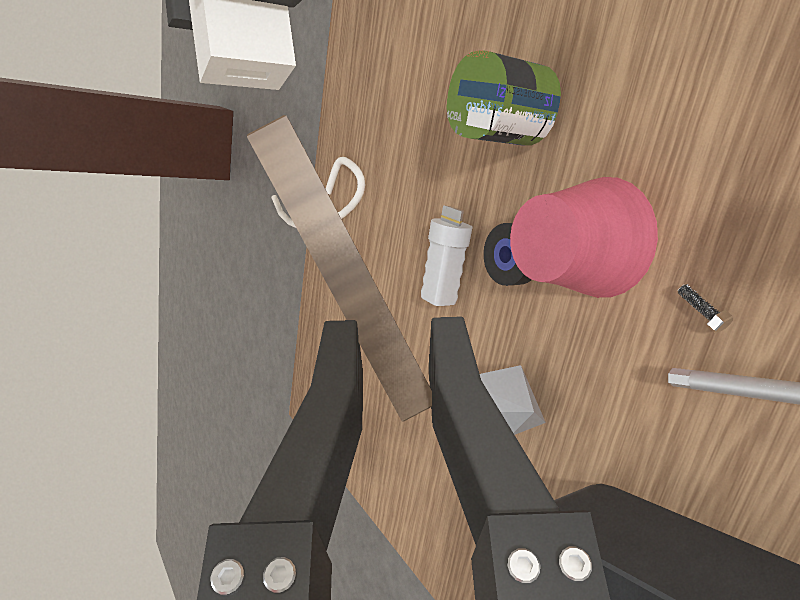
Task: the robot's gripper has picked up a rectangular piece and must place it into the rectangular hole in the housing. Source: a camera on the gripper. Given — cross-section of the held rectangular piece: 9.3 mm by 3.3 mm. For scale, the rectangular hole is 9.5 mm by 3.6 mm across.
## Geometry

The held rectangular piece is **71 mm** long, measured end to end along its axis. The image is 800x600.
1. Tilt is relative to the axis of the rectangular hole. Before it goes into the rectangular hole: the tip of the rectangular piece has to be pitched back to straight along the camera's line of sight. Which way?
Away from the lens
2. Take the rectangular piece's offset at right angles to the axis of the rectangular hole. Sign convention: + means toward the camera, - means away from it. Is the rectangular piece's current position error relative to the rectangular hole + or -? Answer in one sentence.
The error is +.
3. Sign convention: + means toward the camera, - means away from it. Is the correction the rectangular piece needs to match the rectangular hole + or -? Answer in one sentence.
The correction is -.
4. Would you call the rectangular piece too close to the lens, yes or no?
Yes
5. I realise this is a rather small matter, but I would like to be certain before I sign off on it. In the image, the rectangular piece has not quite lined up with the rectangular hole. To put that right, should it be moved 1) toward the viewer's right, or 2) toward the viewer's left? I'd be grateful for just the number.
2
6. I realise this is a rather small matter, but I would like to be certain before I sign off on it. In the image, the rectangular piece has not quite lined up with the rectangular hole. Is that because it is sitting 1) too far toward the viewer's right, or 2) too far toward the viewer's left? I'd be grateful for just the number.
1
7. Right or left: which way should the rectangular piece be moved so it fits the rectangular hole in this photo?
left
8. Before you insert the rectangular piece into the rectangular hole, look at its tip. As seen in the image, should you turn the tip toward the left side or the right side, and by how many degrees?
The right side, 21 degrees
